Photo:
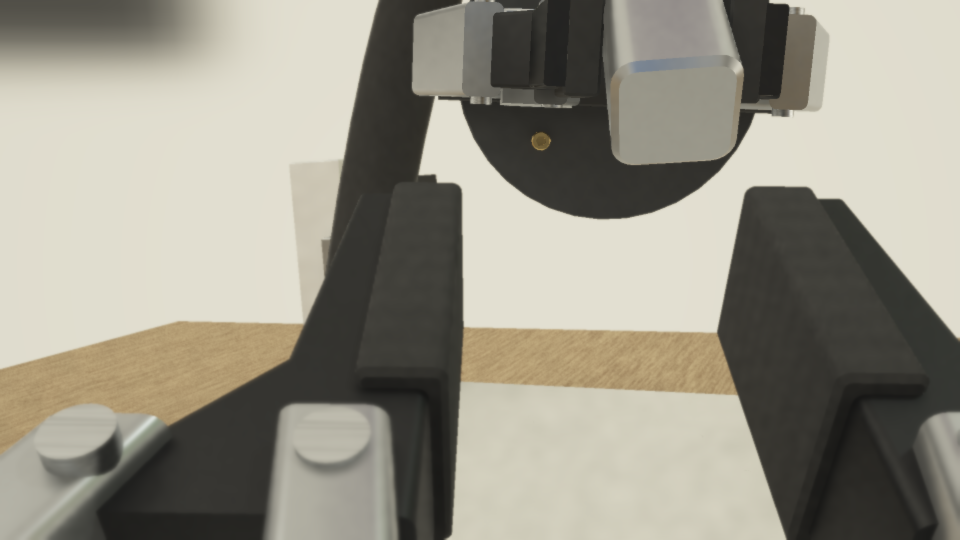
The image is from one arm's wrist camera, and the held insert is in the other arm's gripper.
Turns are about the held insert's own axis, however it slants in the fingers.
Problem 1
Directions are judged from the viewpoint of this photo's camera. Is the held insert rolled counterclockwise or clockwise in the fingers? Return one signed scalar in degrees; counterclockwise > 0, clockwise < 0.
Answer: 8
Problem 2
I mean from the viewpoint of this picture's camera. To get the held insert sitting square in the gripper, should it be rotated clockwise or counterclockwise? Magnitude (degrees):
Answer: 8 deg clockwise
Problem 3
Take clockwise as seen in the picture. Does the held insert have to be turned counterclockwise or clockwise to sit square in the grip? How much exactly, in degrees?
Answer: 8 deg clockwise
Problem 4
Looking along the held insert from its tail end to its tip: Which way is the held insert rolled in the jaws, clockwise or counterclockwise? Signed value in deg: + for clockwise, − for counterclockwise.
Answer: 8
